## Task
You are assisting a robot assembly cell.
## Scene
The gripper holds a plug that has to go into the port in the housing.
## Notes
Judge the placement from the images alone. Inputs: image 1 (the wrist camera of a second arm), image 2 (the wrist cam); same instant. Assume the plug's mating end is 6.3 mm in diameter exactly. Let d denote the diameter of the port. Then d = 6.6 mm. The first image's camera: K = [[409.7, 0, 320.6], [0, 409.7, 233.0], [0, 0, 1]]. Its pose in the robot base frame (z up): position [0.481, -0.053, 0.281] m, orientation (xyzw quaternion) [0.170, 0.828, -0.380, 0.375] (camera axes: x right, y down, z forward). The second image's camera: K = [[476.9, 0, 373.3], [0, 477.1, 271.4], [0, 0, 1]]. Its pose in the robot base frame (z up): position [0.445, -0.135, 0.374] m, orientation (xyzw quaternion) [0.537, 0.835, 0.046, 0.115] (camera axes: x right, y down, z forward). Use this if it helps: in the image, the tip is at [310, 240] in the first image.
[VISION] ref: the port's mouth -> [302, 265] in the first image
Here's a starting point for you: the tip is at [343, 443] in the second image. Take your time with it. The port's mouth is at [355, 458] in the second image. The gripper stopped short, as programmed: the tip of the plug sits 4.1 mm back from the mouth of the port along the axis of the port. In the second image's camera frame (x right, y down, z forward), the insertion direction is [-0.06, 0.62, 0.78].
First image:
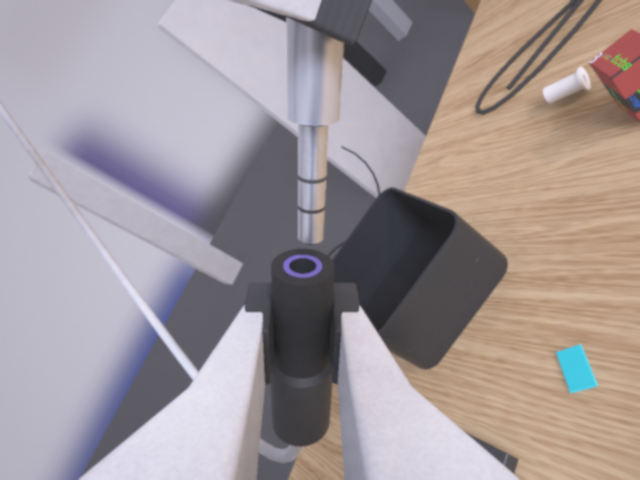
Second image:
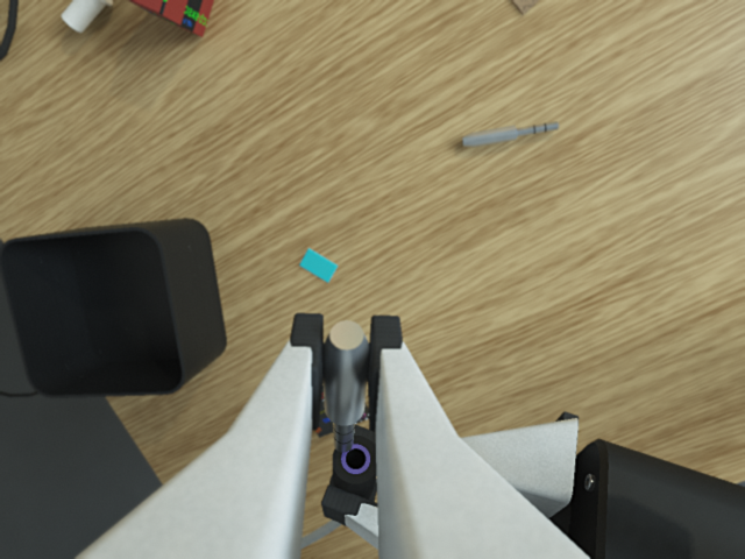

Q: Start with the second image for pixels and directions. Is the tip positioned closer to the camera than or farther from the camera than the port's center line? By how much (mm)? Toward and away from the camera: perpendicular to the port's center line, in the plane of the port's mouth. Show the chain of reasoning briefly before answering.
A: The second image: tip at [343, 443], port at [355, 458]
The first image: tip at [310, 240], port at [302, 265]
Let g be the gap along the axis, d the offset away from the second image's camera, and s the offset to the right in the second image
s ≈ -4.2 mm
In the second image it looks 4.2 mm out along the axis: 0.29 g + 0.96 d + 0.04 s = 4.2
In the first image it looks 6.3 mm out along the axis: 0.81 g + 0.18 d - 0.55 s = 6.3
Solving: g = 4.2 mm, d = 3.3 mm
Answer: 3.3 mm farther
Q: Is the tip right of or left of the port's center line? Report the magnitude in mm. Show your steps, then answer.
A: Tip at [343, 443], port at [355, 458]
Gap along the axis ≈ 4.1 mm
Pushed straight in, it lands at [343, 447]
Its miss has a component of 13.1 px left
Scale that way ≈ 3.09 px/mm
Offset = 13.1 / 3.09 = 4.2 mm
Answer: 4.2 mm left
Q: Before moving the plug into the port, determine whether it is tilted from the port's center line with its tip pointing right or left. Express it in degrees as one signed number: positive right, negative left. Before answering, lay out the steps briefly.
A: Tip at [343, 443]
50 mm back along its center line: [345, 372]
If it were straight, that would be at [345, 372]
The difference has a component of 0.5 px right
At about 4.22 px/mm, that's 0.5 / 4.22 = 0.1 mm
Its tail end leans asin(0.1 / 50) = 0° that way
Answer: 0
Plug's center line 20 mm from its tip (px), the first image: [312, 163]
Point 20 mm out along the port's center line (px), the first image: [303, 189]
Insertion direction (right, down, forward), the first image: [-0.03, 0.86, 0.51]
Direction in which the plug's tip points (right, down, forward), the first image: [-0.03, 0.86, 0.52]
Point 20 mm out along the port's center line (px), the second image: [357, 437]
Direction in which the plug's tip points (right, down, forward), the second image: [-0.06, 0.62, 0.78]
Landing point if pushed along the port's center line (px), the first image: [310, 254]
